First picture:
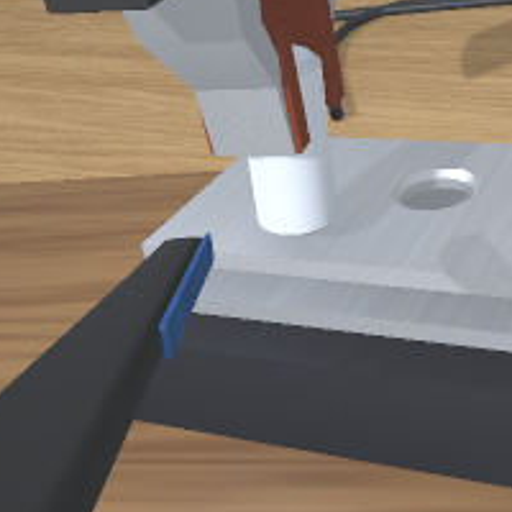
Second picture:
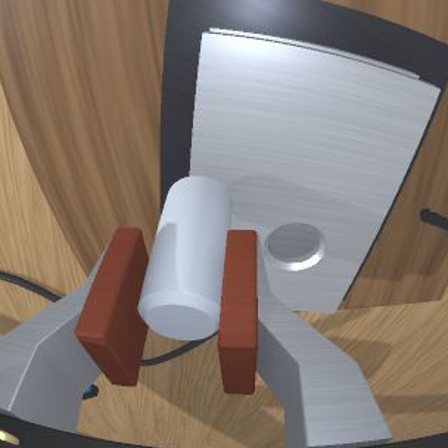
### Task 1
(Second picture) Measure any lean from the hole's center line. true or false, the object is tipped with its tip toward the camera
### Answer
true

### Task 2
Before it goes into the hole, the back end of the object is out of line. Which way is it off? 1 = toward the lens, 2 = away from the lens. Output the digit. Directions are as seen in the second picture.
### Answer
2

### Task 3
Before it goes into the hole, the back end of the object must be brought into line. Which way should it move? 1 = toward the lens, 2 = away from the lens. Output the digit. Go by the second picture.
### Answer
1

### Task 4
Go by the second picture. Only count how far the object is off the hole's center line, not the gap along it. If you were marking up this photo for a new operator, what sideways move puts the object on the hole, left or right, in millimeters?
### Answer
Right, 31.4 mm

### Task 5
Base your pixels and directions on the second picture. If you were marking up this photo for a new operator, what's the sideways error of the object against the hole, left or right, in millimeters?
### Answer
Left, 31.4 mm

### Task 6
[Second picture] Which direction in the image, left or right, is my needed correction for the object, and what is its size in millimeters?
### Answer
Right, 31.4 mm

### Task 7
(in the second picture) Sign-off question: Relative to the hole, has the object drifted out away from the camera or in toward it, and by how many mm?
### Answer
In toward the camera, 27.1 mm

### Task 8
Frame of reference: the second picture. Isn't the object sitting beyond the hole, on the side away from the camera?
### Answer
No
